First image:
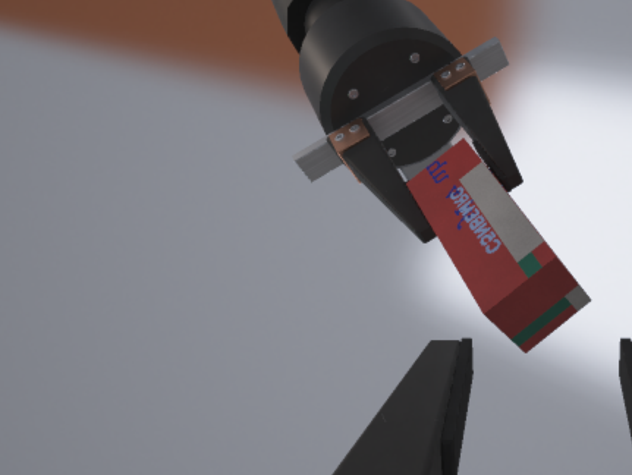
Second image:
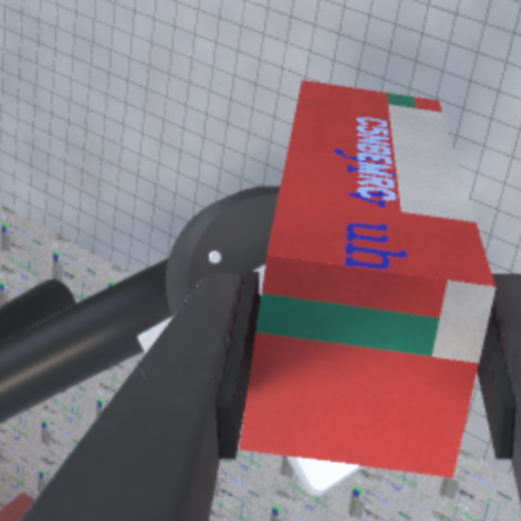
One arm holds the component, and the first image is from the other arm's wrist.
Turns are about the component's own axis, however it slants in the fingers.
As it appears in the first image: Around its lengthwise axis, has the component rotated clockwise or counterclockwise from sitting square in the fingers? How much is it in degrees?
9° counterclockwise
